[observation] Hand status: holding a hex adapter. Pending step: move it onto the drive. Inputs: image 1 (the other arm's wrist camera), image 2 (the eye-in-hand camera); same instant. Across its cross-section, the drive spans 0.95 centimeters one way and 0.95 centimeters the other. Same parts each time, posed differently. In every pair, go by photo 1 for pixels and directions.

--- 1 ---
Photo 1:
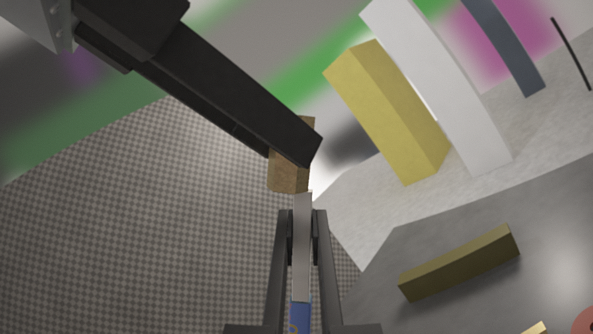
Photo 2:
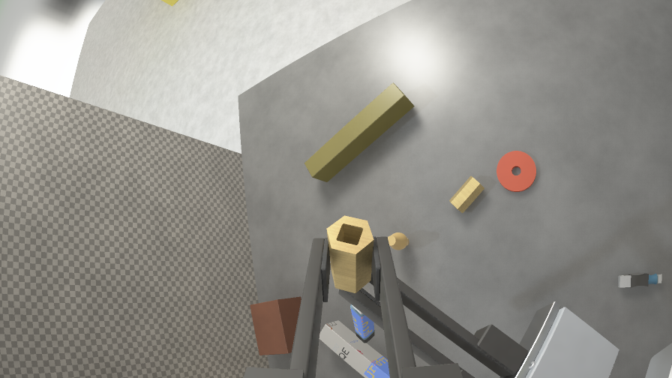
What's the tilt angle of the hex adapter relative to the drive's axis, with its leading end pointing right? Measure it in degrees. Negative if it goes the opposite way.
-4
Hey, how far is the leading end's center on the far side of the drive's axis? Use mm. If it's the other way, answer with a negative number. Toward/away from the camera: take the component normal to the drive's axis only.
-4
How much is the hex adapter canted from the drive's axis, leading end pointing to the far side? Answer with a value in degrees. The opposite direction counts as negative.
2
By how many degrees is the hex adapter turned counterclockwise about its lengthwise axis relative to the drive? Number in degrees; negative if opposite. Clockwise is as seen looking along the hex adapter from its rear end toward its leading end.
30
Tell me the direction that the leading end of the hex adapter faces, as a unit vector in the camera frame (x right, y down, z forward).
[-0.09, 0.99, 0.14]
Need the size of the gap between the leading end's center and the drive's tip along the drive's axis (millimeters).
1 mm

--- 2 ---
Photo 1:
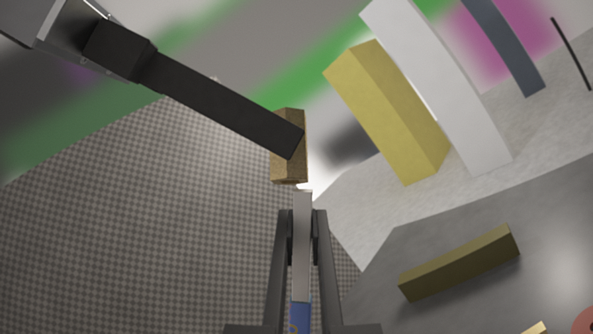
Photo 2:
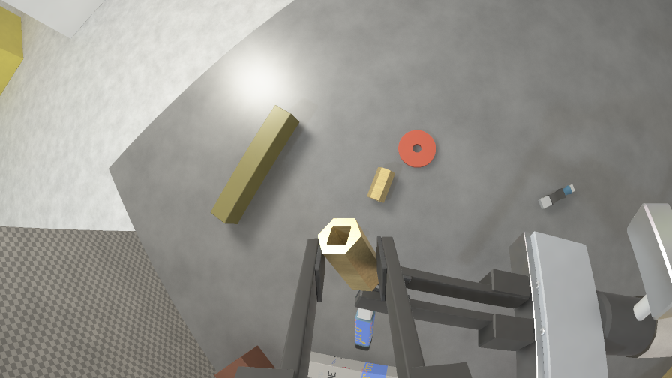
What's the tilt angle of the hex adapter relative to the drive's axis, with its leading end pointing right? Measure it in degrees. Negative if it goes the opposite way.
3
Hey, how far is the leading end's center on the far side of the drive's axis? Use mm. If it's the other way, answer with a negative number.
1
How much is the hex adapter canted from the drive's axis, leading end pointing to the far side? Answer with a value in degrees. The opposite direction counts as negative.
-20
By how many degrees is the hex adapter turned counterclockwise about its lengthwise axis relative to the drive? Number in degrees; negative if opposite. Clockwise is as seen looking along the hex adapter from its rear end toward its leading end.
1
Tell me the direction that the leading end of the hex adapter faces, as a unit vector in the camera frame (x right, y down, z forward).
[0.03, 0.97, -0.23]
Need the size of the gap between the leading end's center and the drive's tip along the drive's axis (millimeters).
4 mm

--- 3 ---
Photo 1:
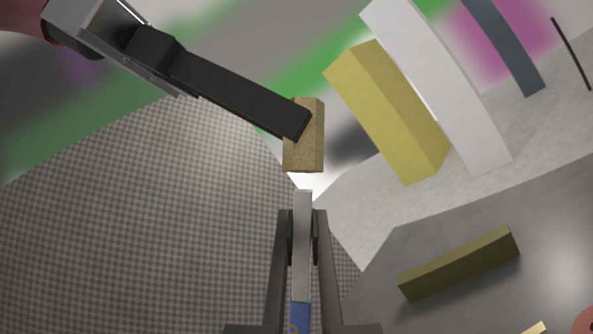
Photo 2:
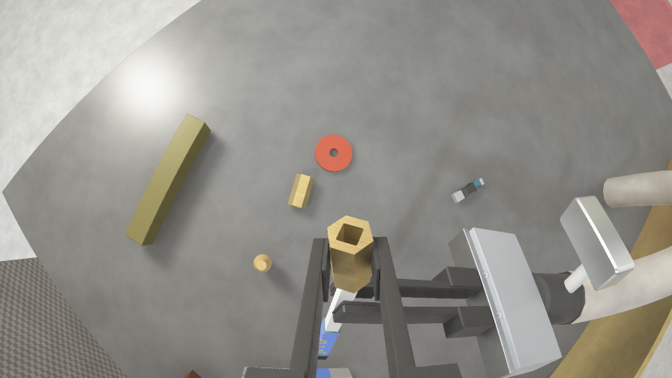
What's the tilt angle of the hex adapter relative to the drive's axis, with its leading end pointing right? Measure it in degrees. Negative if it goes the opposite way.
-1
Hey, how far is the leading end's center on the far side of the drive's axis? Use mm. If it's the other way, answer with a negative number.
1
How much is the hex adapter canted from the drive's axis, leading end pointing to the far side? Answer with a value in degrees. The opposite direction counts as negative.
-12
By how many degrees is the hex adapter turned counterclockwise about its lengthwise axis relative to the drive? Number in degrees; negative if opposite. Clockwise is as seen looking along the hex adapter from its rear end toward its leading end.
-21
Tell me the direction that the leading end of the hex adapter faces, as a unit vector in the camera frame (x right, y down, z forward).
[-0.03, 1.00, -0.09]
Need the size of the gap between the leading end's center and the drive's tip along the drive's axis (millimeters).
9 mm

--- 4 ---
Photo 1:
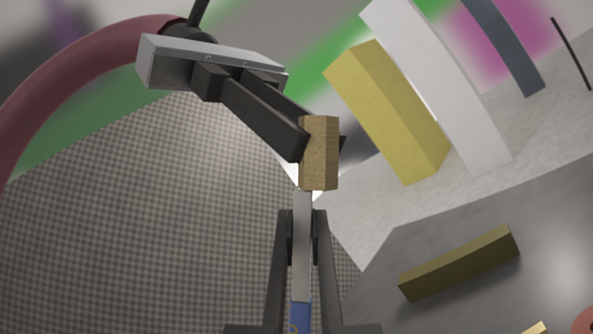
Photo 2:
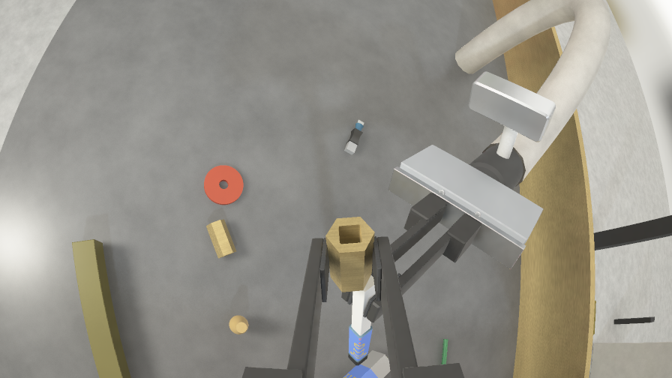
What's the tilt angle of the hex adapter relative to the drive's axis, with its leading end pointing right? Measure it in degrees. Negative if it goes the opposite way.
0
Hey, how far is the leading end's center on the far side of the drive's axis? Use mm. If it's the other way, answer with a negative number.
3
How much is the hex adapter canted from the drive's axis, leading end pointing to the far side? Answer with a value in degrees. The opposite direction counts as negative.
-2
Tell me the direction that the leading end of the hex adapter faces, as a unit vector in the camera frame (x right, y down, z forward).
[-0.01, 1.00, 0.08]
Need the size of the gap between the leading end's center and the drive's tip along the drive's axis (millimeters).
1 mm
